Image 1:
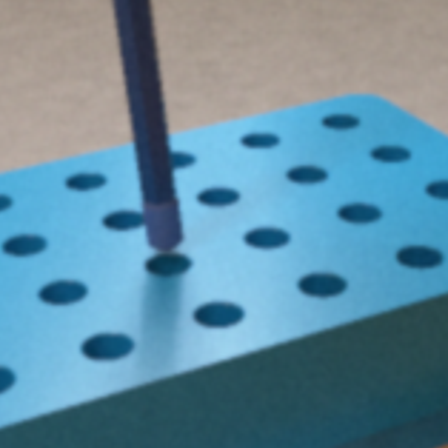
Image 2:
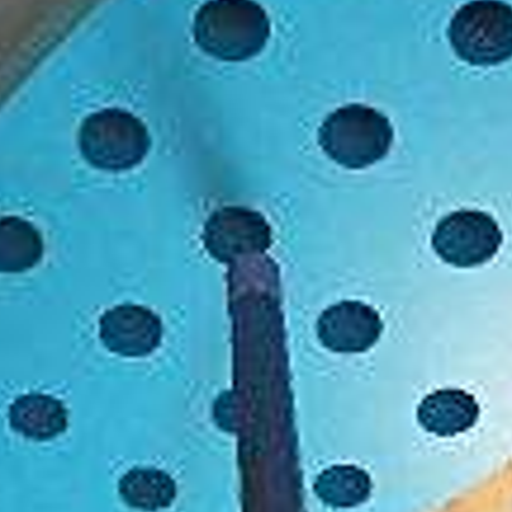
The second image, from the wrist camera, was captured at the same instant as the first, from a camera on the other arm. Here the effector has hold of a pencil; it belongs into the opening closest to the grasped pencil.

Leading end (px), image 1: (166, 244)
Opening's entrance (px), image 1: (168, 264)
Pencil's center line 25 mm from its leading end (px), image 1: (152, 144)
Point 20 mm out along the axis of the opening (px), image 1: (163, 183)
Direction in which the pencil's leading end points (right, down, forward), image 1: [0.10, 0.83, 0.55]
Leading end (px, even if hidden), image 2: (252, 271)
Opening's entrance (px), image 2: (236, 236)
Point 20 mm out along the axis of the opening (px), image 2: (233, 305)
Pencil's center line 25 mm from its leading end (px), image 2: (260, 357)
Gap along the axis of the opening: 1.9 mm
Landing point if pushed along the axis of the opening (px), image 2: (253, 265)
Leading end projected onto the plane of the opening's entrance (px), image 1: (166, 251)

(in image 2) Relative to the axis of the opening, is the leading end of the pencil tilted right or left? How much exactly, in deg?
3 degrees left

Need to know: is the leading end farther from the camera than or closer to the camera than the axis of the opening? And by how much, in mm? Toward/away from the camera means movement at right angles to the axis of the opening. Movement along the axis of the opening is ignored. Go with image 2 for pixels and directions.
5.4 mm farther

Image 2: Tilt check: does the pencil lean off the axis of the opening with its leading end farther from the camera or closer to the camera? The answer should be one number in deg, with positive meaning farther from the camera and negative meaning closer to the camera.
2
